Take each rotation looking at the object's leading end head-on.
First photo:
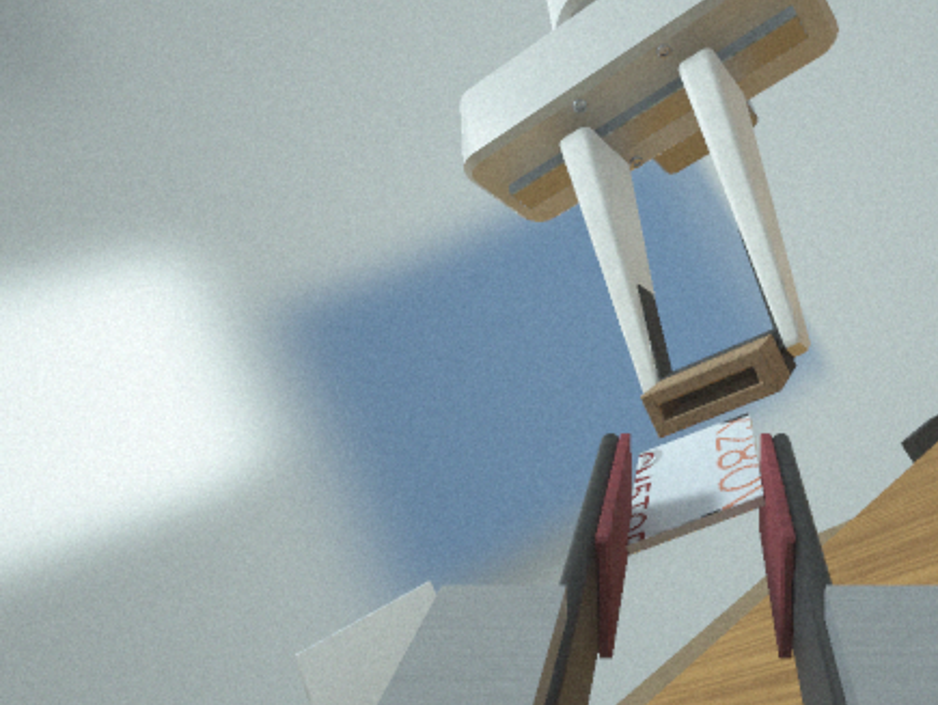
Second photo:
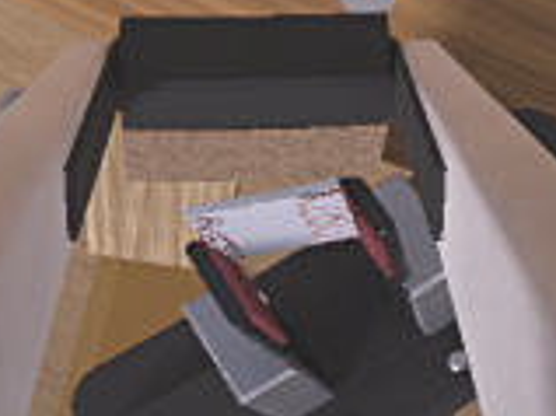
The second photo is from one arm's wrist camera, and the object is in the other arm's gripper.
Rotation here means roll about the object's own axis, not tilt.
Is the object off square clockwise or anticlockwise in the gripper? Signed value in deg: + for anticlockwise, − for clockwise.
-22.1
